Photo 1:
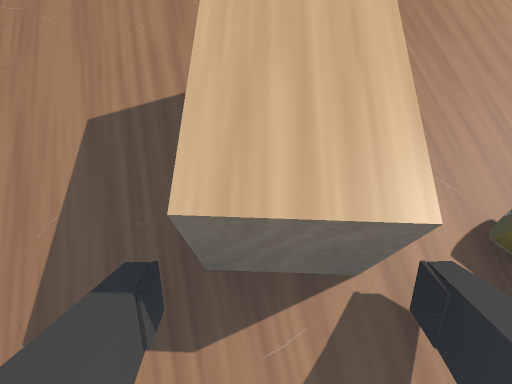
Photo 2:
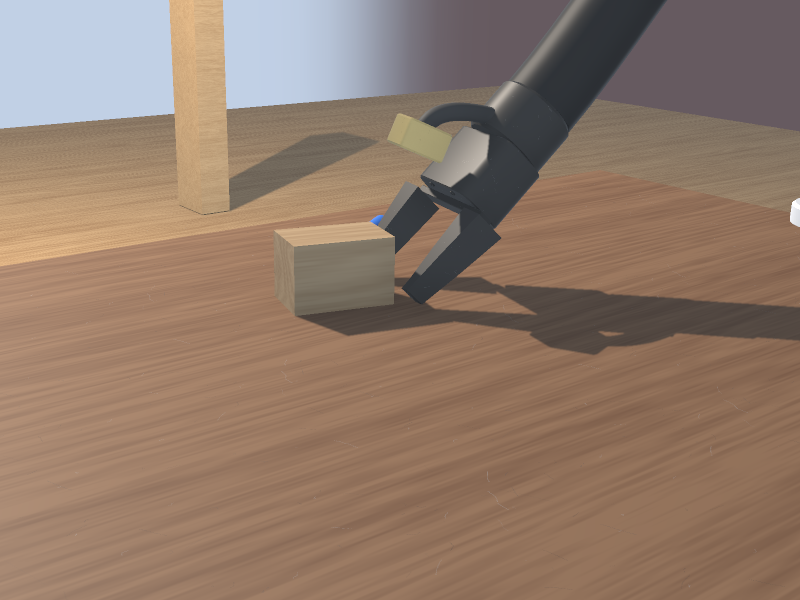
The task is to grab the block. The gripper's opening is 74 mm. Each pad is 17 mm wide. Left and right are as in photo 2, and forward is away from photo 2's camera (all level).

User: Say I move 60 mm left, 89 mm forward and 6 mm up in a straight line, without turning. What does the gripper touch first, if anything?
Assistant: The block
